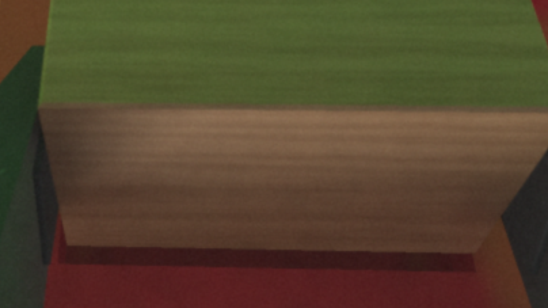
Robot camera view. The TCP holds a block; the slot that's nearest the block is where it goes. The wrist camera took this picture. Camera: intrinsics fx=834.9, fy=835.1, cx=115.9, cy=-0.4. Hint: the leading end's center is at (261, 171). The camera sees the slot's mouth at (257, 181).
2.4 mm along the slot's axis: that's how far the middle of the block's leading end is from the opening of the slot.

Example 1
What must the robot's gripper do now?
It's lined up and straight, so slide it straight in.

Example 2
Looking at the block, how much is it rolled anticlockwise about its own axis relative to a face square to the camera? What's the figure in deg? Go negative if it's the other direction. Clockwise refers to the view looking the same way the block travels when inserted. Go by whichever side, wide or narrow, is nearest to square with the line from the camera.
13

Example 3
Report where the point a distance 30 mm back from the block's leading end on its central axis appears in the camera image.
(285, 43)

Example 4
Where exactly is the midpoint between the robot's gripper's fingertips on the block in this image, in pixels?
(268, 88)

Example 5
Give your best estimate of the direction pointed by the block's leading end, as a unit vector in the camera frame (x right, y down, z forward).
[0.04, 0.64, 0.77]

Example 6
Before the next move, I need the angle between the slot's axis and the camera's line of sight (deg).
28 deg

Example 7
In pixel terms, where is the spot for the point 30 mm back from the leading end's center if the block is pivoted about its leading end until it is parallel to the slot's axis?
(284, 43)

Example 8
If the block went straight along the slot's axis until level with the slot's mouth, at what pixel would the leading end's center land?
(260, 179)
